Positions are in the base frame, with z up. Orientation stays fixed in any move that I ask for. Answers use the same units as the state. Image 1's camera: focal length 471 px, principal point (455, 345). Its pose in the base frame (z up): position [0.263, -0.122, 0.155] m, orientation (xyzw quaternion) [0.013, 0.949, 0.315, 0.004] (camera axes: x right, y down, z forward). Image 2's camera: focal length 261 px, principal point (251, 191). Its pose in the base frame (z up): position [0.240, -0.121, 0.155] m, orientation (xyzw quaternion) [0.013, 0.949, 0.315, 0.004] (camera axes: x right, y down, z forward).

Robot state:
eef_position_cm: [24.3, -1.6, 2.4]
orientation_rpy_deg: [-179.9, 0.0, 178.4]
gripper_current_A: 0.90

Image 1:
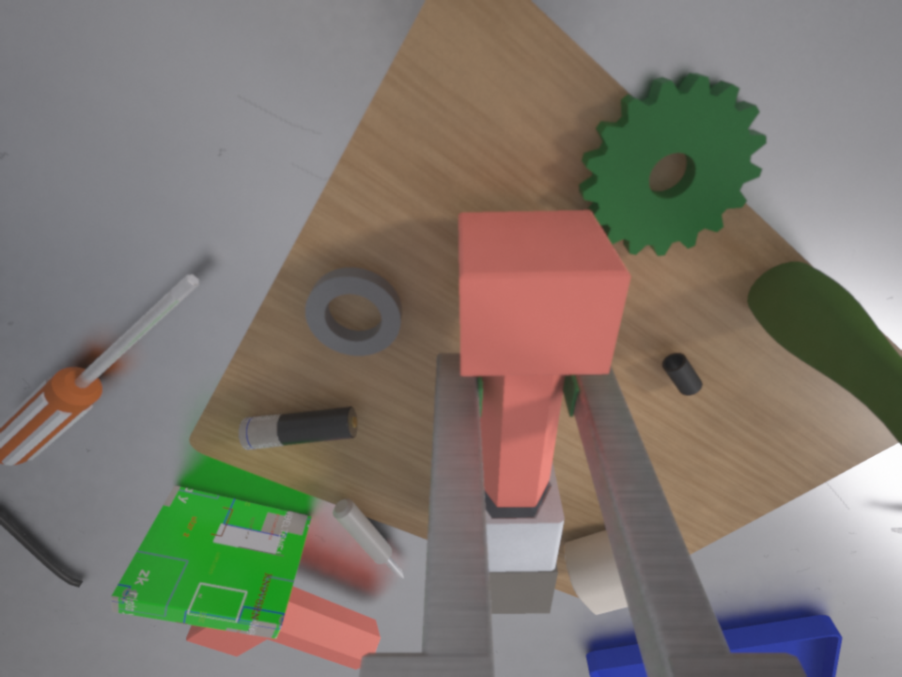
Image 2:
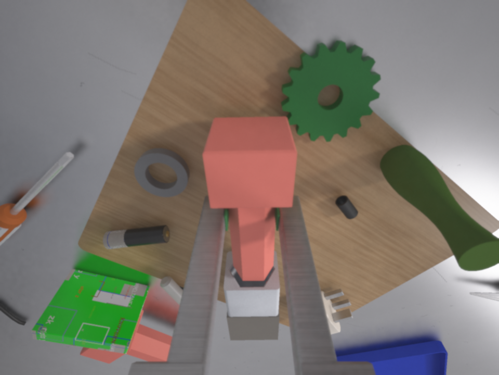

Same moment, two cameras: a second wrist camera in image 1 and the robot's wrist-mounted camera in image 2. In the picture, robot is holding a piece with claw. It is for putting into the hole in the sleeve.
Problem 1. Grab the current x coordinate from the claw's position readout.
24.3 cm
